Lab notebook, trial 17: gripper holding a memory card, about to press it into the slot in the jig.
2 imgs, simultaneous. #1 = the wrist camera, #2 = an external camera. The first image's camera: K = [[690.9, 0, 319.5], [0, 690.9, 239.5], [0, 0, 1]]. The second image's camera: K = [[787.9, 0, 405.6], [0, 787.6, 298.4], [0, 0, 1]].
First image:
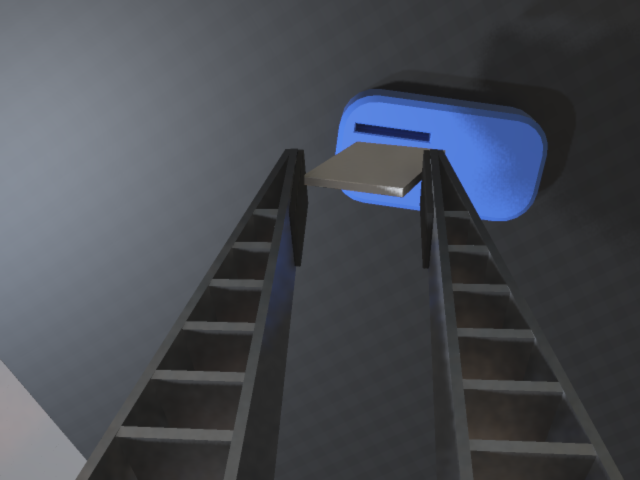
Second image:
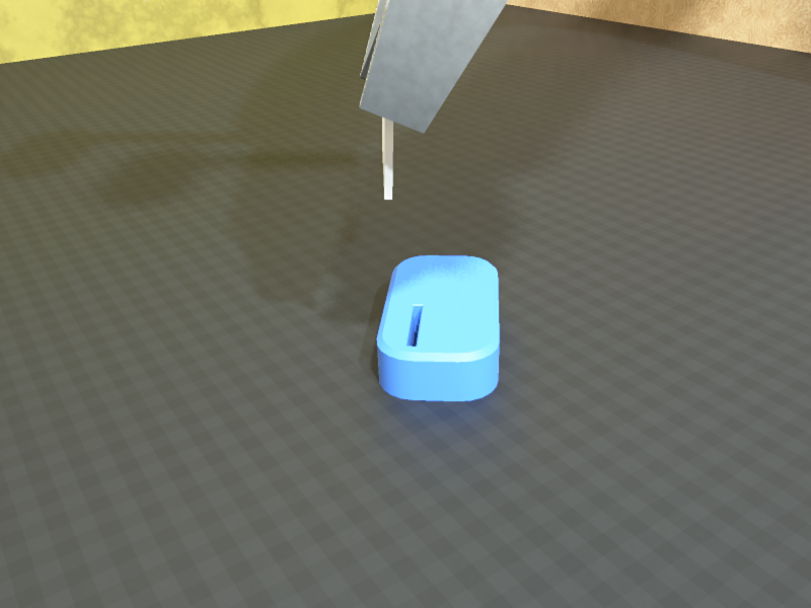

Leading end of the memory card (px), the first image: (400, 149)
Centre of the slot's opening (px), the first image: (392, 132)
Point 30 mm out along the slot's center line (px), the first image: (394, 155)
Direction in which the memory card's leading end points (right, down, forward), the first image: [0.43, -0.36, 0.82]
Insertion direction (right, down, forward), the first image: [0.08, -0.36, 0.93]
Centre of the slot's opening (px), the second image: (414, 324)
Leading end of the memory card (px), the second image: (387, 170)
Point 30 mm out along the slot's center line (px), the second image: (411, 234)
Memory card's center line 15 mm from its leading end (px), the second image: (387, 126)
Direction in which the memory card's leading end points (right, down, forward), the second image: [-0.02, 0.65, 0.76]
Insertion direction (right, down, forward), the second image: [0.03, 0.88, 0.48]
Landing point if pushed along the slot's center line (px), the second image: (393, 323)
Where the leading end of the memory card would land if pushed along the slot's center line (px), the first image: (396, 113)
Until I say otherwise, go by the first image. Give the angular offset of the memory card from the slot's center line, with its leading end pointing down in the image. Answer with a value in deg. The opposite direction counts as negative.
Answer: -2
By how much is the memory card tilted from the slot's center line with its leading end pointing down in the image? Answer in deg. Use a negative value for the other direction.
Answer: -2
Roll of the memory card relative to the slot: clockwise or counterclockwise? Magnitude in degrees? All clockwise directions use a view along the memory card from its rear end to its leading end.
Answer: Counterclockwise, 8°
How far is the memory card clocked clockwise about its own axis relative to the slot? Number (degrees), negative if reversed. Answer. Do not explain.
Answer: -8
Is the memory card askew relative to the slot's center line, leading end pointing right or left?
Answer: Right
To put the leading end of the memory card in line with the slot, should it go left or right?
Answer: Left
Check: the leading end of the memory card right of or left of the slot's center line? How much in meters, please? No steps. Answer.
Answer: Right, 0.001 m
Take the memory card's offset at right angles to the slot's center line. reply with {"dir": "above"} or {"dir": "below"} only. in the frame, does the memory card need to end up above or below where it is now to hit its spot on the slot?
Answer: {"dir": "below"}
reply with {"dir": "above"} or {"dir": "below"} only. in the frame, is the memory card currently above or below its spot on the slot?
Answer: {"dir": "above"}
